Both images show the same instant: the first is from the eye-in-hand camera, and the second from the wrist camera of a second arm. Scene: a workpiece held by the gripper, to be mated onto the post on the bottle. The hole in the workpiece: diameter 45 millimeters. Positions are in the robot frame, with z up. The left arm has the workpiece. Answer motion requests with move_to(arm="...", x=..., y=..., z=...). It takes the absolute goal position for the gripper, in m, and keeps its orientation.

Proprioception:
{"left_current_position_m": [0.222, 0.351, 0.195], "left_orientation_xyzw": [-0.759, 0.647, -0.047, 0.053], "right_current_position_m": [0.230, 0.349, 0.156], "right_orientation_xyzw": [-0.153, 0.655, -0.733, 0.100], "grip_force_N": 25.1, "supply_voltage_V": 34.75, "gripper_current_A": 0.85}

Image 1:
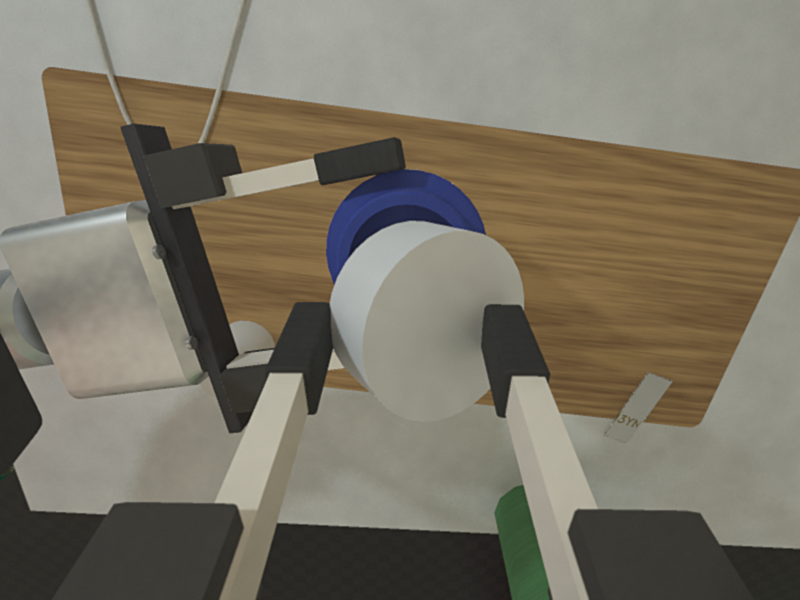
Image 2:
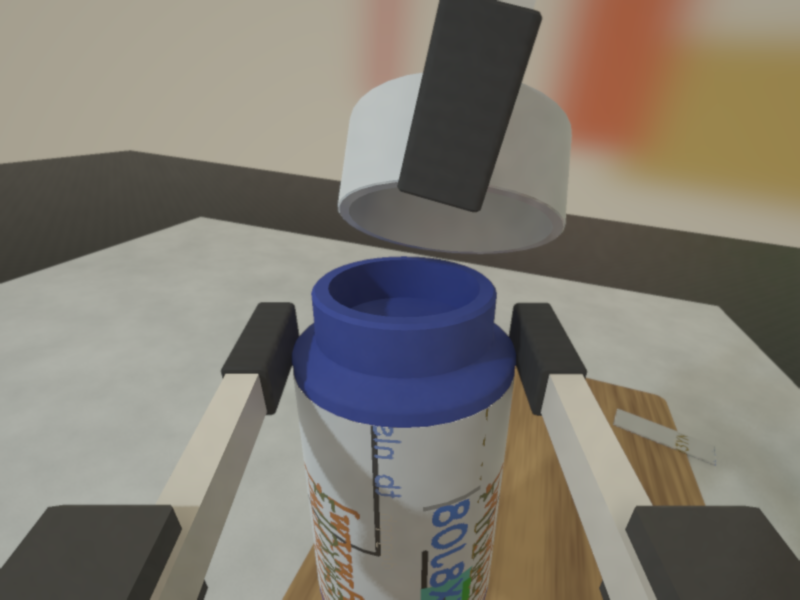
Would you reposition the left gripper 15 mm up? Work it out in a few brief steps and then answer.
Now at [0.222, 0.351, 0.195]
Move by [0.000, 0.000, 0.015]
x: 0.222 + 0.000 = 0.222
y: 0.351 + 0.000 = 0.351
z: 0.195 + 0.015 = 0.210
=> move_to(arm="left", x=0.222, y=0.351, z=0.210)
